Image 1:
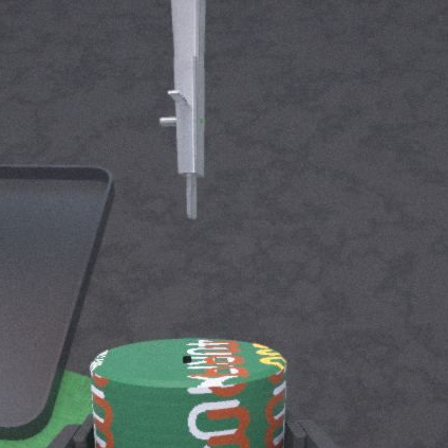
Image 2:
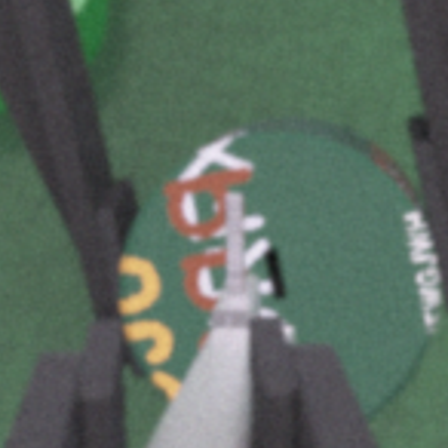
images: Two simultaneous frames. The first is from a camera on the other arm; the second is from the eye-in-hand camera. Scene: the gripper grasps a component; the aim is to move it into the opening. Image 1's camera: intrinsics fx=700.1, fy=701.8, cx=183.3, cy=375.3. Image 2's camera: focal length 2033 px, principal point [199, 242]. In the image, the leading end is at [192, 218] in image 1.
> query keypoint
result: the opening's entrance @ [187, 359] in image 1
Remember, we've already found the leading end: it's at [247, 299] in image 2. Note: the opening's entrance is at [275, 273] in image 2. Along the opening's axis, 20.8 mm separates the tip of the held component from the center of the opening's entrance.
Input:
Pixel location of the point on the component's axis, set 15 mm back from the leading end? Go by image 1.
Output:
[190, 107]
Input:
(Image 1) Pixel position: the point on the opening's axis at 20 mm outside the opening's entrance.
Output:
[184, 223]
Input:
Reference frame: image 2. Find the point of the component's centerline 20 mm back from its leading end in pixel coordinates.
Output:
[234, 357]
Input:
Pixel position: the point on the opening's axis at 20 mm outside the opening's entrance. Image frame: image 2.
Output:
[262, 302]
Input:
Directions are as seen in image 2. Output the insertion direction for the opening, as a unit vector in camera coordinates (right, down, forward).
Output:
[0.09, -0.10, 0.99]
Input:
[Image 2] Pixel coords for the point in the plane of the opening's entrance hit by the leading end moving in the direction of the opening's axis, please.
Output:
[262, 269]
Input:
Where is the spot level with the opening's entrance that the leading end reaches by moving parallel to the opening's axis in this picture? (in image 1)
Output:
[194, 360]
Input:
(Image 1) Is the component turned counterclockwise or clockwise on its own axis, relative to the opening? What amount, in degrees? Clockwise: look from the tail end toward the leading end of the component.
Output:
Clockwise, 11°
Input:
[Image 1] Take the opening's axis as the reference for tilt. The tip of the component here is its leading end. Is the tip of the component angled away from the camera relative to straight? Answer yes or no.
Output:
no
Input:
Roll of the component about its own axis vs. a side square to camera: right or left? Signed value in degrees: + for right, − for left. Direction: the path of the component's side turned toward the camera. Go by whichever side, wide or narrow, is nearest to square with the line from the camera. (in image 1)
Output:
-11
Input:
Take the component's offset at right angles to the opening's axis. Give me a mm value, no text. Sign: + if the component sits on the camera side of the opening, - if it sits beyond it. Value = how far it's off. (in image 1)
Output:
0.6
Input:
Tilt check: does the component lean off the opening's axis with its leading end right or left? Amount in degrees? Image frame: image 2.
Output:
Left, 1°
